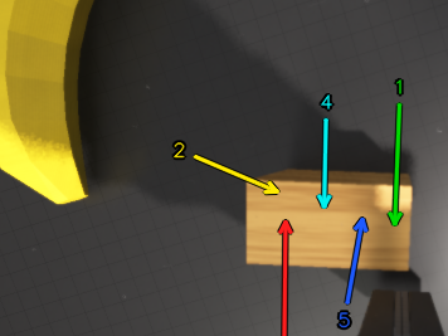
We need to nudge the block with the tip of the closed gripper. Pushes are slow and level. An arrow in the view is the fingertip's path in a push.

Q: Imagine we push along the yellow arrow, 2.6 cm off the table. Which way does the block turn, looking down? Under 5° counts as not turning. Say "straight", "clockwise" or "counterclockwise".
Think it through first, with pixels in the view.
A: The push goes from (195, 156) to (276, 191).
In the view, it goes mostly right.
The center of mass is at (339, 212). Projected to the push's height, it's at (334, 217).
The push's line passes through the center of mass.
Pushing right, through the center of mass, slides it with almost no turn.
Answer: straight
